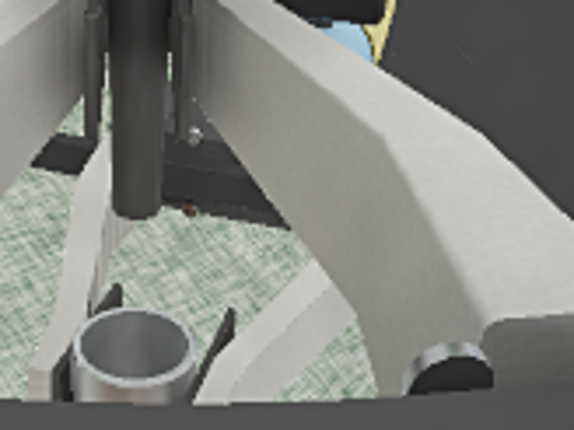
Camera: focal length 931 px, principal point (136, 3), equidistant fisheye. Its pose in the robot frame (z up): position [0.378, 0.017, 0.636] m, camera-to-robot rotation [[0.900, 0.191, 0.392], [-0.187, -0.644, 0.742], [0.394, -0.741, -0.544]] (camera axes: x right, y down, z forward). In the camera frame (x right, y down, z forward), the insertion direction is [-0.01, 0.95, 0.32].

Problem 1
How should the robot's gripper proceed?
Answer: It's lined up and straight, so slide it straight in.
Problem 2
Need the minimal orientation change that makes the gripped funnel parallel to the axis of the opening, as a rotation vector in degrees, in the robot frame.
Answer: [0, 0, 0]
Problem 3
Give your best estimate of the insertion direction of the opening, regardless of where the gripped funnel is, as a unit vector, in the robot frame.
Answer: [0.30, -0.37, -0.88]
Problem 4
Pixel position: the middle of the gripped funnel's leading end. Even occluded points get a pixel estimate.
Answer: (136, 207)
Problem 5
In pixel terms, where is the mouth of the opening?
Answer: (134, 343)
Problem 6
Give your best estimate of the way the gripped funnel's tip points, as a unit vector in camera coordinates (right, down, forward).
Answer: [-0.01, 0.95, 0.32]
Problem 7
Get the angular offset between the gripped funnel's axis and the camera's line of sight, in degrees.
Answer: 59
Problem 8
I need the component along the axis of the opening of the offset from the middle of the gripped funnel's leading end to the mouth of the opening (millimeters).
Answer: 29.4
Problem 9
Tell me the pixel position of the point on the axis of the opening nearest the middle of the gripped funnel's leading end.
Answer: (136, 207)
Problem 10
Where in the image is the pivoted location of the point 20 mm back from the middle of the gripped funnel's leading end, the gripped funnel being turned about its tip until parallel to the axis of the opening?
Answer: (137, 98)
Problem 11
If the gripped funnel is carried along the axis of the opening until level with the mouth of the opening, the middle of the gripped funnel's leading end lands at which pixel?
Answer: (134, 343)
